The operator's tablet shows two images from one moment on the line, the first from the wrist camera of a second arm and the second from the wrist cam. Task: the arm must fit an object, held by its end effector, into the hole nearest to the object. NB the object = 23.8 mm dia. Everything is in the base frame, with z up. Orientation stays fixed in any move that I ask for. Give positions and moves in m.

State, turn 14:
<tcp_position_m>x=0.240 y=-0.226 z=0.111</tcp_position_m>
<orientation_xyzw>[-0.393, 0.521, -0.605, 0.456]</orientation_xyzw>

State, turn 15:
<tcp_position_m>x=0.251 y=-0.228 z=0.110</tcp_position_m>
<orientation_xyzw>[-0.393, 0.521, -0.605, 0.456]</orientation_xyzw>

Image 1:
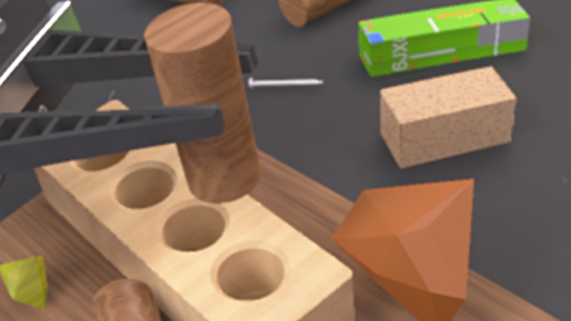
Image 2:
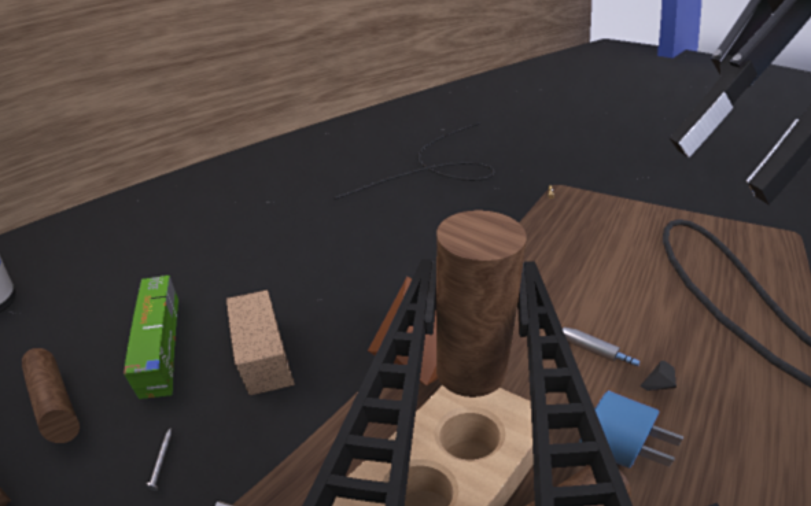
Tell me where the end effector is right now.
x=0.251 y=-0.228 z=0.110
